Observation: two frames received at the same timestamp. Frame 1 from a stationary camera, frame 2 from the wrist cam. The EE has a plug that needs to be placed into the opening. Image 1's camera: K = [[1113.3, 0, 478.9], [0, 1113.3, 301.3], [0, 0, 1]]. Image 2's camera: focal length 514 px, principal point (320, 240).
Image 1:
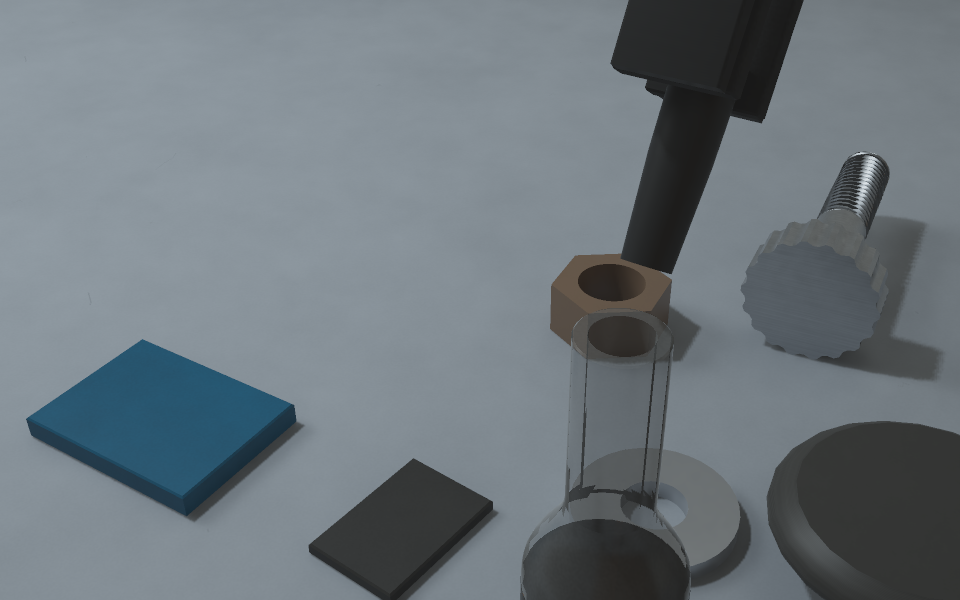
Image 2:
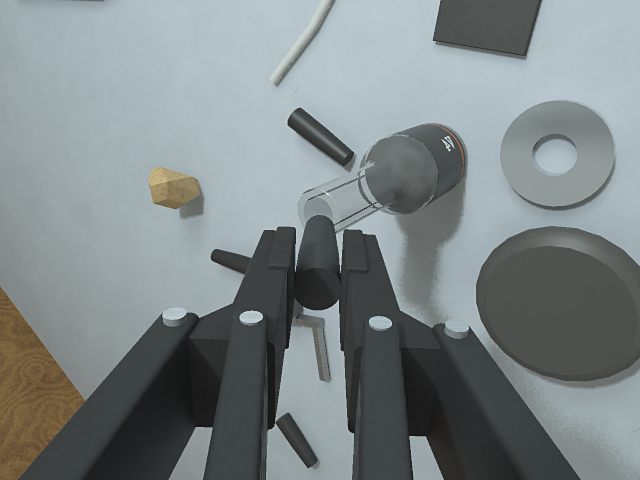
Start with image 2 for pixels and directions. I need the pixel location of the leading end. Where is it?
(319, 228)
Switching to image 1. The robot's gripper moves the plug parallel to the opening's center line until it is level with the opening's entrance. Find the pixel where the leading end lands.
(641, 314)
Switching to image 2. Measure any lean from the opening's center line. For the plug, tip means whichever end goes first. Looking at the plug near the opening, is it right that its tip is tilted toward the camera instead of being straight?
No
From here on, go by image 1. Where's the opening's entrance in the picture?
(622, 335)
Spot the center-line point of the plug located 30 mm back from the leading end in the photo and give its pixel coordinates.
(692, 121)
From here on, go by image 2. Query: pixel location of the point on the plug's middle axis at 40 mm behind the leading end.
(317, 281)
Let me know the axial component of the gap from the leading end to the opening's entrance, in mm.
11.7 mm
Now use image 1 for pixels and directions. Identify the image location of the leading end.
(645, 266)
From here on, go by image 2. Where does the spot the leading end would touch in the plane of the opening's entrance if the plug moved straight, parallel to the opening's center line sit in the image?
(337, 219)
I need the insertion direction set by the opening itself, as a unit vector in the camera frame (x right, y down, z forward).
[0.56, -0.31, 0.76]
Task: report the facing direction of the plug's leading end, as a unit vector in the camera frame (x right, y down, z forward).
[0.02, -0.40, 0.91]
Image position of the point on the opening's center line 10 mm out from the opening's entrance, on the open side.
(302, 221)
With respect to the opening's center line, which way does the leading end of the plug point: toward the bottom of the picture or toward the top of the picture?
Up
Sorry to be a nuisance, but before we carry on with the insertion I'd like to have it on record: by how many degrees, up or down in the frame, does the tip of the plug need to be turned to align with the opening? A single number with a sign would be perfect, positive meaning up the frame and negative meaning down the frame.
-19°
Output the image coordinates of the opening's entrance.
(317, 214)
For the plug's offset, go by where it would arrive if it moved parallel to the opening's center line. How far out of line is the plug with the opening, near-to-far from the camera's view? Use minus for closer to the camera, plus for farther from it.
-7.3 mm
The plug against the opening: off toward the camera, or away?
toward the camera
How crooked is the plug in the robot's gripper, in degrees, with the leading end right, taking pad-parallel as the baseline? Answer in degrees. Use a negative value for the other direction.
0
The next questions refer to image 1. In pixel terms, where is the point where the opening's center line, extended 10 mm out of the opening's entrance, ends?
(625, 294)
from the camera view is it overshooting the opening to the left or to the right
to the right
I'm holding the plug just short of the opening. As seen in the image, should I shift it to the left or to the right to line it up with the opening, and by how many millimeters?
To the left, 3.5 mm
